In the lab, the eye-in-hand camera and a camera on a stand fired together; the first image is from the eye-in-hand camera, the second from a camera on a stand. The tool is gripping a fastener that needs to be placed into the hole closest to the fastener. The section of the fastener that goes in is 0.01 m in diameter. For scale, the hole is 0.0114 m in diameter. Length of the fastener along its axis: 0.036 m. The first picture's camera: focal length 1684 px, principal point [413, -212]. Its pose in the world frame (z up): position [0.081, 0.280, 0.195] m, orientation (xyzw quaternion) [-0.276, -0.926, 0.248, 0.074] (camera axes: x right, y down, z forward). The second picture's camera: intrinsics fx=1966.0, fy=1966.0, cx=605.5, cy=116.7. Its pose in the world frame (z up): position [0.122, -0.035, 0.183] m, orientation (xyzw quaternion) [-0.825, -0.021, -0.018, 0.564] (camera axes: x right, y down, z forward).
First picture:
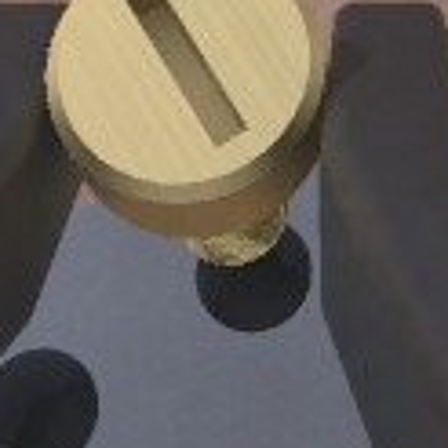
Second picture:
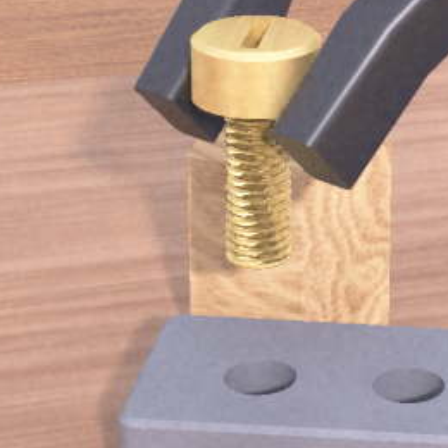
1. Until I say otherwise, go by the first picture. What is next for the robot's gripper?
It's lined up and straight, so slide it straight in.

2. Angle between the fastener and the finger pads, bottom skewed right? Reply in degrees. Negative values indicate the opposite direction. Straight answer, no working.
0
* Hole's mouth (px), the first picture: [253, 272]
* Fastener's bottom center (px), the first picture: [232, 210]
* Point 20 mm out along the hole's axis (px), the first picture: [234, 214]
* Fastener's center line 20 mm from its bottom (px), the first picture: [208, 136]
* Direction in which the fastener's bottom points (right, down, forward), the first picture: [0.00, 0.50, 0.87]
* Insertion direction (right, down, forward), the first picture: [0.00, 0.50, 0.87]
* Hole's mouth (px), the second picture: [260, 377]
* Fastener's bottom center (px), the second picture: [258, 256]
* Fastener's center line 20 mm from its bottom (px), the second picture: [257, 135]
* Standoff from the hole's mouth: 21 mm
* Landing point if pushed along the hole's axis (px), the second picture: [260, 377]
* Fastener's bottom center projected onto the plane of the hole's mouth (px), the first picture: [252, 271]
